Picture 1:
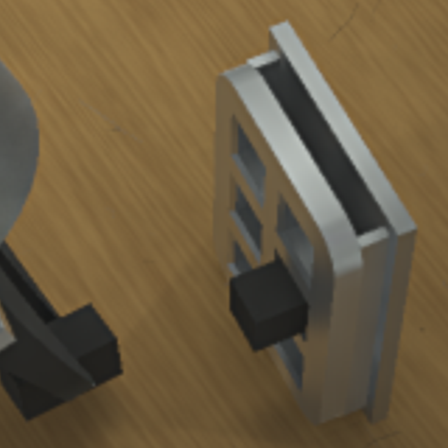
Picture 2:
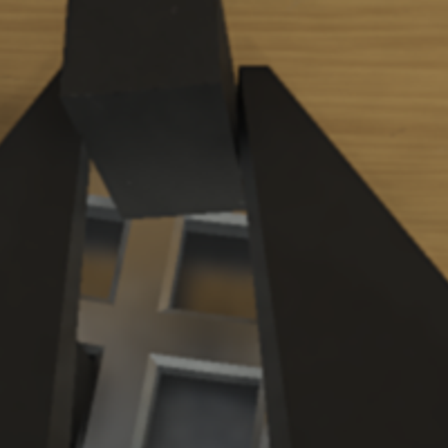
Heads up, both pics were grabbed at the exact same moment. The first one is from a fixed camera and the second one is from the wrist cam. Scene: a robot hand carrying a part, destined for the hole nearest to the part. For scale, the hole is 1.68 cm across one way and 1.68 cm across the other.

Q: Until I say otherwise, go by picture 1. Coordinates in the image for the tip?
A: (107, 338)
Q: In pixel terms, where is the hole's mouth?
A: (243, 272)
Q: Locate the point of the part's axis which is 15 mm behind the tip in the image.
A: (58, 362)
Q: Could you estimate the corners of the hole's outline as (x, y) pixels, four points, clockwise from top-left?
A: (230, 232), (257, 279), (255, 311), (229, 265)
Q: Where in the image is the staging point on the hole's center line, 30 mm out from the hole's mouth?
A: (144, 311)
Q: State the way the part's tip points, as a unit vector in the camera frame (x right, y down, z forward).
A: [0.86, -0.42, 0.29]
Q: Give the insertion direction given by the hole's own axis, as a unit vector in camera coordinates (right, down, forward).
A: [0.90, -0.36, 0.24]
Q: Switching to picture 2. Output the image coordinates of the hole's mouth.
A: (225, 265)
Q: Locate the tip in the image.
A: (183, 161)
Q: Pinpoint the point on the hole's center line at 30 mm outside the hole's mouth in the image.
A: (221, 194)
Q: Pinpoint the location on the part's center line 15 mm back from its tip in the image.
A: (164, 100)
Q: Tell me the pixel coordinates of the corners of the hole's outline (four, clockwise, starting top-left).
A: (183, 214), (280, 225), (269, 318), (167, 305)
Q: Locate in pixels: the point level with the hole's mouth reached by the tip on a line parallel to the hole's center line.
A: (198, 272)
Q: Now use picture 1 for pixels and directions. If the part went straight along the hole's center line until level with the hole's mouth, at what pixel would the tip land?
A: (250, 280)
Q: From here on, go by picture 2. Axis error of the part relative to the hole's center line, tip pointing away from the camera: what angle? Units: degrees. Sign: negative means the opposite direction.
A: -1
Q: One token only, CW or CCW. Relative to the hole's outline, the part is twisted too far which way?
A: CCW
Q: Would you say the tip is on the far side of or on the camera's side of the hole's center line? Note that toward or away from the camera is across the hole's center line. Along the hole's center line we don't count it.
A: camera's side
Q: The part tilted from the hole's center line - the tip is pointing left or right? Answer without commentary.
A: right
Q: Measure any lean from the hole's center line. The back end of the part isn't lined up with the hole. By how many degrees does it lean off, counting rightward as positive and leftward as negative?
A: -5°
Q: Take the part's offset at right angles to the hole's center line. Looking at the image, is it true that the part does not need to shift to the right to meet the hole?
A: No
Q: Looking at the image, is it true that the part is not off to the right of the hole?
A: Yes
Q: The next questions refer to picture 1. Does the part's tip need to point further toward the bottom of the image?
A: Yes
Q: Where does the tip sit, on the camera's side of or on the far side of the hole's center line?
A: camera's side
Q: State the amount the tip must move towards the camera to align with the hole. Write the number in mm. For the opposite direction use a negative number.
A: -3.7
